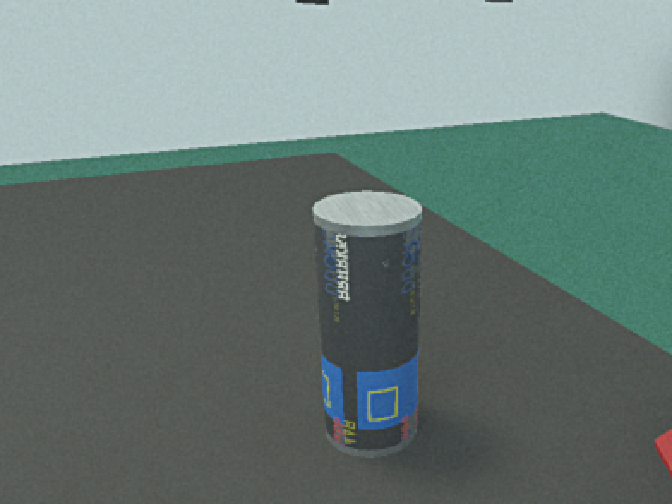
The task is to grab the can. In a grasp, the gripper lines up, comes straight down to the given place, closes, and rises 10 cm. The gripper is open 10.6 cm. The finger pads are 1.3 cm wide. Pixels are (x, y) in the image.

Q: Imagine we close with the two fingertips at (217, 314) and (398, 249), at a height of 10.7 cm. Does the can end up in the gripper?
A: No.
